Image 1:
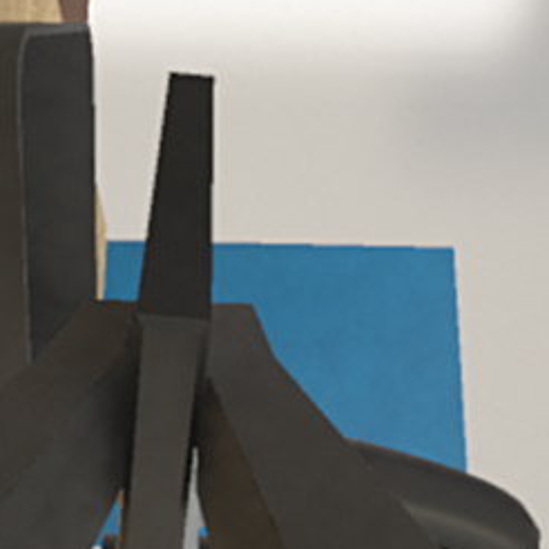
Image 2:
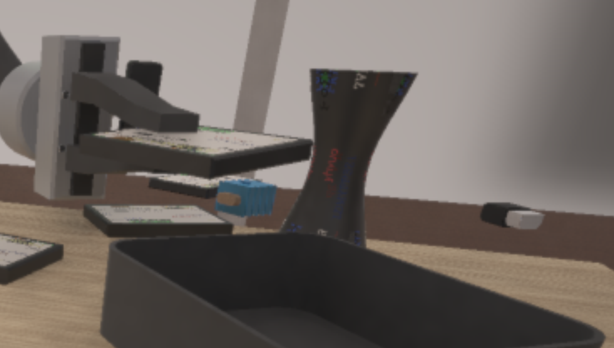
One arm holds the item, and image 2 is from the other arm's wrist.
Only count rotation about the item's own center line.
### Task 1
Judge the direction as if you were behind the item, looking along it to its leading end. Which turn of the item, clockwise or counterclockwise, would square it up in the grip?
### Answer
counterclockwise

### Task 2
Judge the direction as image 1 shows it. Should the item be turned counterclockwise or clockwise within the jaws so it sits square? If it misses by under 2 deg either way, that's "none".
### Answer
counterclockwise

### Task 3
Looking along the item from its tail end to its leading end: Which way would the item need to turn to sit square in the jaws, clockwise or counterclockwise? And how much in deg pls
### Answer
counterclockwise, 4 deg

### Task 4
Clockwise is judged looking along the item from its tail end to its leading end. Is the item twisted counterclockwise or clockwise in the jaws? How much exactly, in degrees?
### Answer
clockwise, 4 deg
